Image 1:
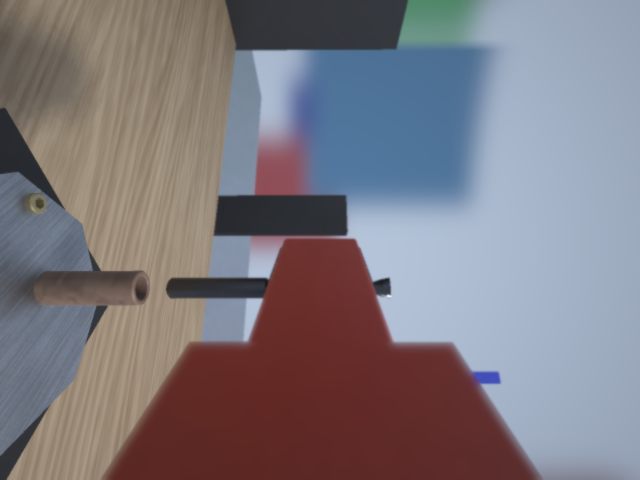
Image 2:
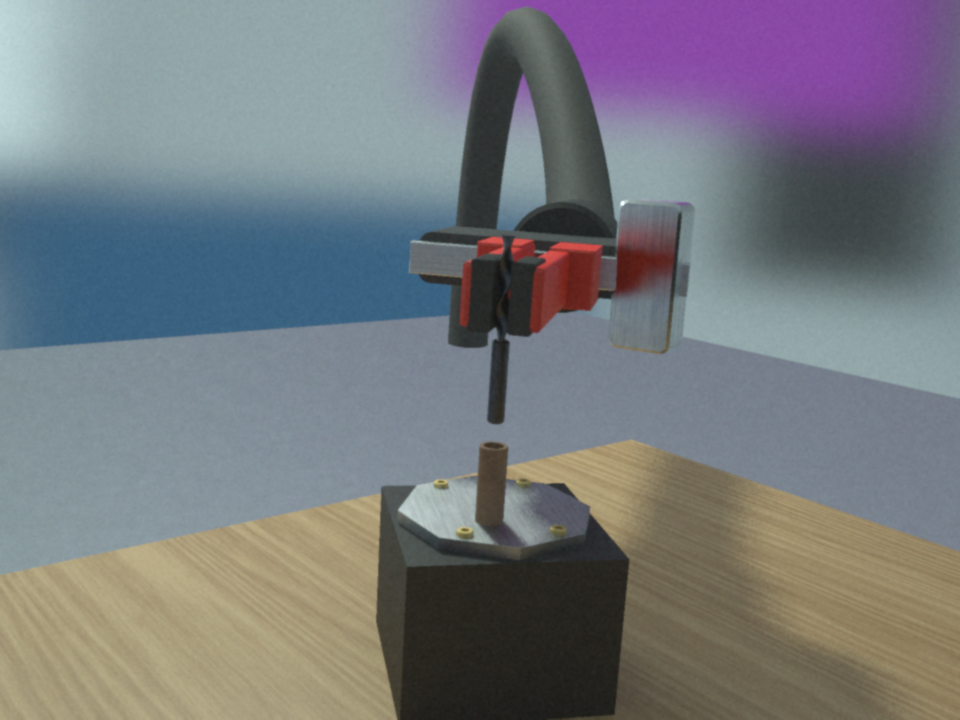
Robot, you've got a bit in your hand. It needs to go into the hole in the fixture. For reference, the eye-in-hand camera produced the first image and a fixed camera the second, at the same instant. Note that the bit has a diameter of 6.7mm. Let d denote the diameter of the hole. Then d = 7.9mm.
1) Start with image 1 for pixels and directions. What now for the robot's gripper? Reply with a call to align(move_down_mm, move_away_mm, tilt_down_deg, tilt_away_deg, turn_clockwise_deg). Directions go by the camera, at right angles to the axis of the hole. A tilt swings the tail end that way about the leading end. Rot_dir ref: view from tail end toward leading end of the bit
align(0.0, 0.1, 0, 0, 0)
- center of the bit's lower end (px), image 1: [169, 288]
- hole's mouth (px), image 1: [142, 288]
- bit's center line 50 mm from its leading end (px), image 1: [325, 287]
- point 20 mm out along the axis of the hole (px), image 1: [204, 287]
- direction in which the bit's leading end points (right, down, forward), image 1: [-1.00, 0.00, 0.01]
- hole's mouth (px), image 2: [494, 445]
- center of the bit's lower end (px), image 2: [495, 422]
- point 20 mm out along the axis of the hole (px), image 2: [497, 394]
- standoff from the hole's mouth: 9.0 mm
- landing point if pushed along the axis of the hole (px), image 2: [494, 445]
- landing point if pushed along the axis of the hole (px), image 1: [142, 288]
